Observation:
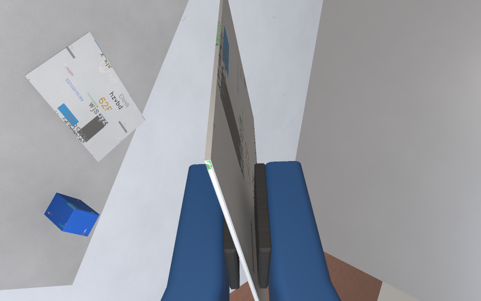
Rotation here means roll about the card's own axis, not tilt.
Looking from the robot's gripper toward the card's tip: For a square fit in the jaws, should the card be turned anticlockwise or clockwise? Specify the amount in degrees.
clockwise, 10 degrees
